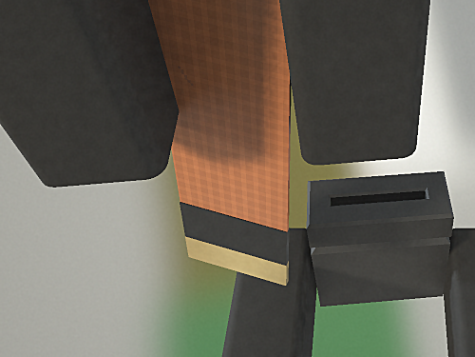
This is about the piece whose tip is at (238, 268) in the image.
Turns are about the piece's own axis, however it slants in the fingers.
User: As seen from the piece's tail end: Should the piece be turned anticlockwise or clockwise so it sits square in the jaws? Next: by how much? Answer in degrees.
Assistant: anticlockwise, 20°

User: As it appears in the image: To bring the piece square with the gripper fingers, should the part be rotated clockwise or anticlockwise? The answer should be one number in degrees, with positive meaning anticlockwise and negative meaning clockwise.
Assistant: 20

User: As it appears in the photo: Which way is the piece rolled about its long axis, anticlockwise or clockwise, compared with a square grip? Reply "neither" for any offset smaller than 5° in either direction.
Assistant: clockwise
